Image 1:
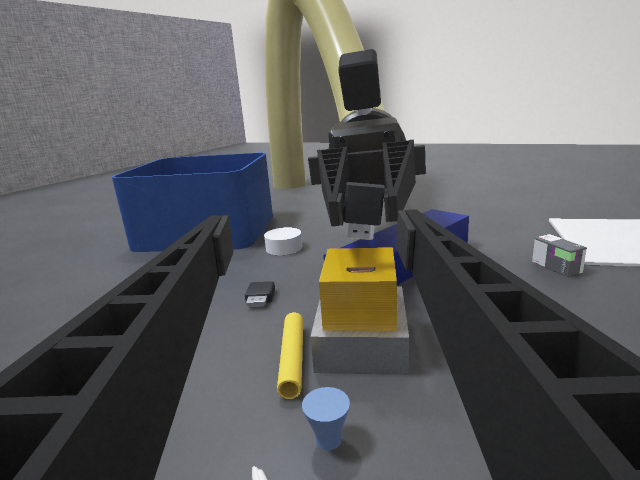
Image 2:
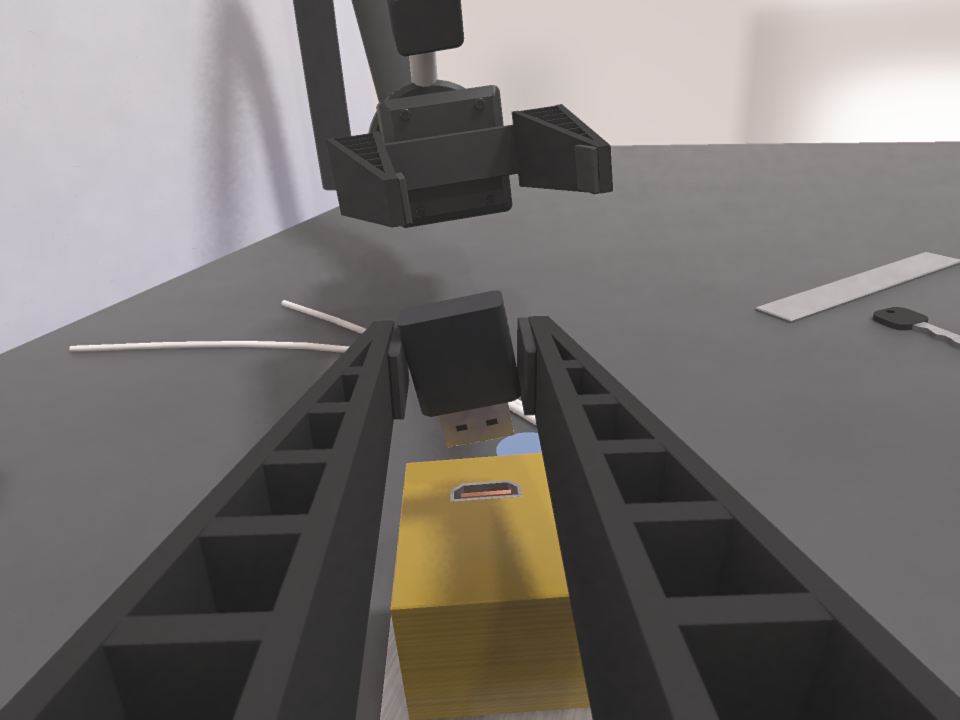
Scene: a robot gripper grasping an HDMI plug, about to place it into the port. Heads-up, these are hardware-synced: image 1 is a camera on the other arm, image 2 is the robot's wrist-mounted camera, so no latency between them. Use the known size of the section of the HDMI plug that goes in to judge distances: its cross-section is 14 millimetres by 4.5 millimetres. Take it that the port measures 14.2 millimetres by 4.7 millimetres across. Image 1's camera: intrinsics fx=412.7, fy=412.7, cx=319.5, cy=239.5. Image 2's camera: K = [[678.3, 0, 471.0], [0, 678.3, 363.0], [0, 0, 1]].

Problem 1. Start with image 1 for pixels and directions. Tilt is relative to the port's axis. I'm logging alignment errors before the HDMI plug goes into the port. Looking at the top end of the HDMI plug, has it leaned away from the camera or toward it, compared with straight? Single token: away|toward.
away

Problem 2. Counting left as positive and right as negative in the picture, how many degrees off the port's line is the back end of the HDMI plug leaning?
-7°

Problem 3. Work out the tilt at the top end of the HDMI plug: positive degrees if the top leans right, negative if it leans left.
+7°

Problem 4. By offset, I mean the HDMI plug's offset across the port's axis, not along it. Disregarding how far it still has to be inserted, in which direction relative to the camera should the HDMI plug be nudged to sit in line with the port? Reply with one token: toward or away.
toward

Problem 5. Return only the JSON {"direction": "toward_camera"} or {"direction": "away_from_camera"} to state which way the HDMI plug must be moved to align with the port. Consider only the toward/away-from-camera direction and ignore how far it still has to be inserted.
{"direction": "toward_camera"}
